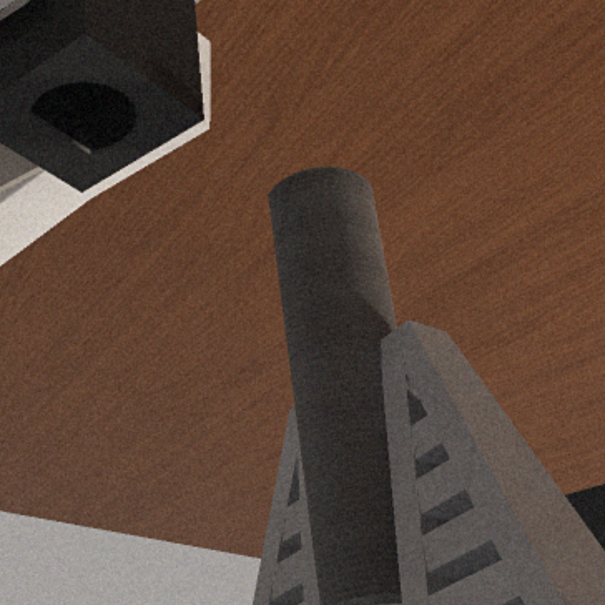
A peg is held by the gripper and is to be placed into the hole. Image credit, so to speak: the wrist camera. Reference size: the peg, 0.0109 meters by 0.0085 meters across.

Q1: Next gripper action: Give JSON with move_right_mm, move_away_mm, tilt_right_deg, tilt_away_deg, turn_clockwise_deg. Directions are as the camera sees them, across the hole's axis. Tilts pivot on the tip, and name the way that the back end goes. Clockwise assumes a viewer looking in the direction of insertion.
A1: {"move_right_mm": -23.7, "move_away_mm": -4.1, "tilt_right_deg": -1, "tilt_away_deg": -3, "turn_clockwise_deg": 1}

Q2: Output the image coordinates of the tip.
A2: (317,193)

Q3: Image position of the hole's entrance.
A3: (83,119)

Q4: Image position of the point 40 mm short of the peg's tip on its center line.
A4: (376,575)

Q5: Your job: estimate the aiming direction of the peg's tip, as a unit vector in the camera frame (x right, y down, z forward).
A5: [-0.04, -0.86, 0.51]

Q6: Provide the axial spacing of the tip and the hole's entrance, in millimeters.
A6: 9.1 mm

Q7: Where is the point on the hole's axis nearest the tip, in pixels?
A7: (84,188)

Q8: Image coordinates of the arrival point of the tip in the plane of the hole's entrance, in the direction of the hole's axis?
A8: (308,125)
